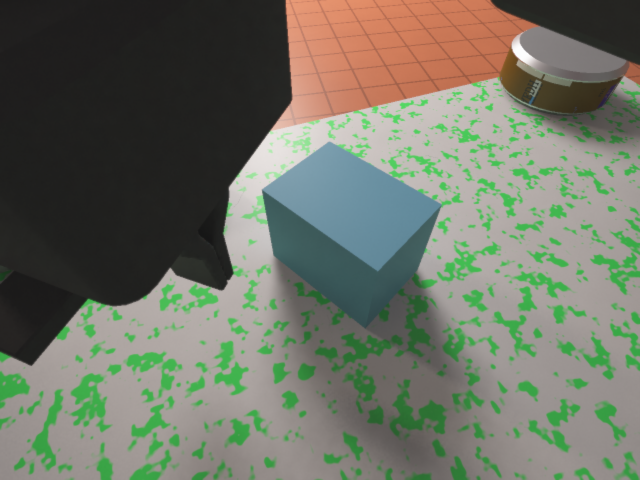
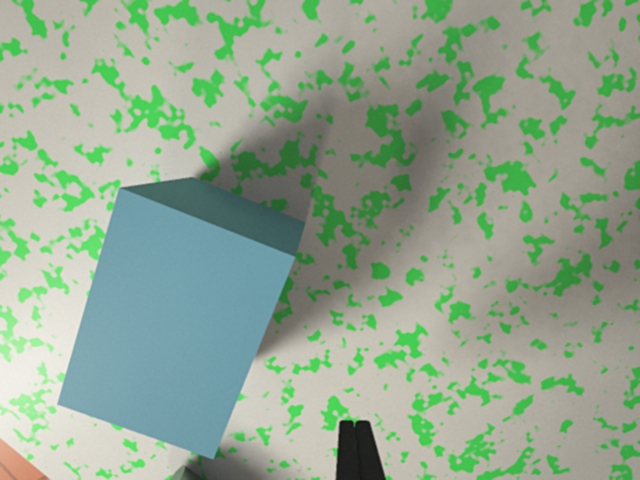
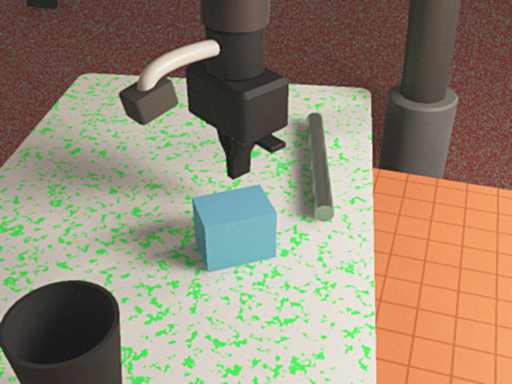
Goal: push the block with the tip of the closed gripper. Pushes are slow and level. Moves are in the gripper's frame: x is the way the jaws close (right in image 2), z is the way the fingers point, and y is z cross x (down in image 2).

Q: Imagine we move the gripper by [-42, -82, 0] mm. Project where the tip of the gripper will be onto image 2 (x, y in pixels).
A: [214, 204]

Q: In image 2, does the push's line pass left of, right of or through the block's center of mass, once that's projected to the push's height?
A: Right of it

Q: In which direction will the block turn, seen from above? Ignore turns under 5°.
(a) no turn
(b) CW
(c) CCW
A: c
